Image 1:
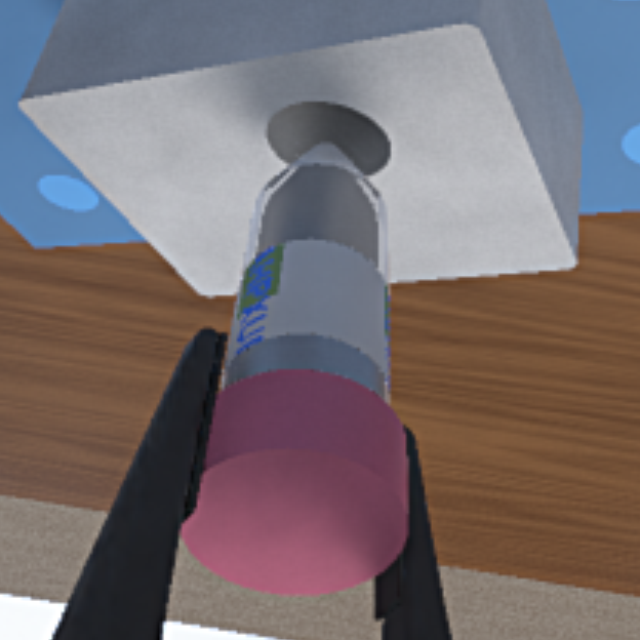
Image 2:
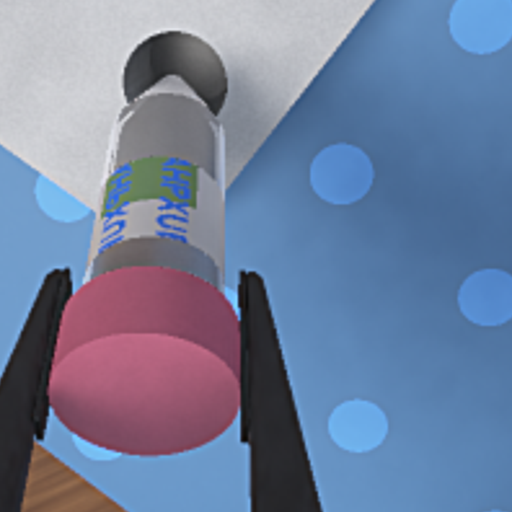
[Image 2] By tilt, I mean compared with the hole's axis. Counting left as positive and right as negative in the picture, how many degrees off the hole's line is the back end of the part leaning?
-4°
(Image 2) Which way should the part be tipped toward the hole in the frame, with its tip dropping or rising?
dropping
